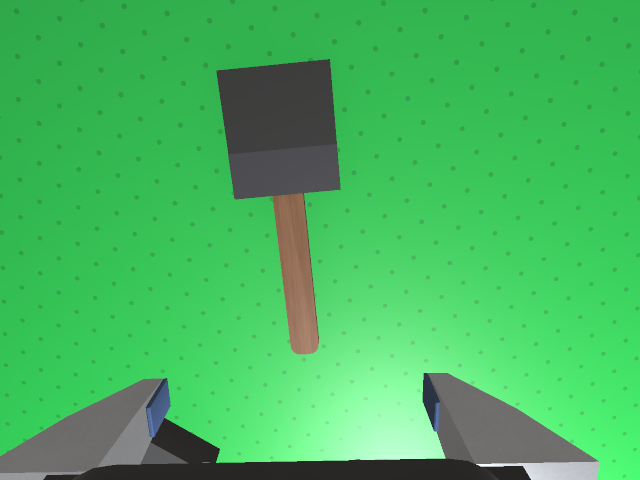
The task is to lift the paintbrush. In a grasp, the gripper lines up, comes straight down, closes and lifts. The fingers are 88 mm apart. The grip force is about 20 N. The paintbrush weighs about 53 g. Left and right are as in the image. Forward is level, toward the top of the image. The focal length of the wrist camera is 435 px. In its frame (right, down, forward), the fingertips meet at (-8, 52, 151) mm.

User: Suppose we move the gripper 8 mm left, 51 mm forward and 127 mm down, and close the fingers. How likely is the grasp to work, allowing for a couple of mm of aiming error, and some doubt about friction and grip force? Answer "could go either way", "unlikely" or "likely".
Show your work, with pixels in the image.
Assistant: Open fingertips: (218, 192) and (365, 189)
Their height above the table: 5 mm
Way in: clear.
The fingers overlap it by 8 mm from their tips.
Width at the pads: 62 mm
Once gripped, the pads press on it head-on.
Weight: about 53 g
Center of mass: (287, 183), 4 mm horizontally from the middle of where it's gripped
The pads can hold that.
Answer: likely
